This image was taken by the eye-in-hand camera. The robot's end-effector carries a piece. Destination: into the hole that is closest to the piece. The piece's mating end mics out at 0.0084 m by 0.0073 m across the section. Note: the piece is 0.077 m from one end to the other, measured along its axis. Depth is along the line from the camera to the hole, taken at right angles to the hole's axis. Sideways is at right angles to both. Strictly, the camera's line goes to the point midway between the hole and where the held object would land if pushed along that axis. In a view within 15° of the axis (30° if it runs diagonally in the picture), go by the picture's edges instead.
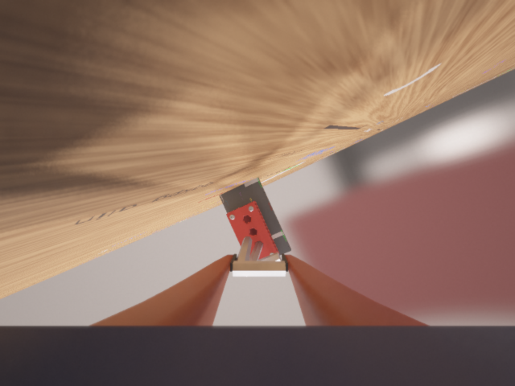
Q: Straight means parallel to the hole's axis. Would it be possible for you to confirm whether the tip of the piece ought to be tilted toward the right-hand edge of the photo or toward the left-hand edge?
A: It ought to be tilted toward the right-hand edge.
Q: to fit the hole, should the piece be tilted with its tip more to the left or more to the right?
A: right
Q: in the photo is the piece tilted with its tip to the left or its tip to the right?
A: left
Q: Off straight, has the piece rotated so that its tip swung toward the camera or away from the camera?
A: Away from the camera
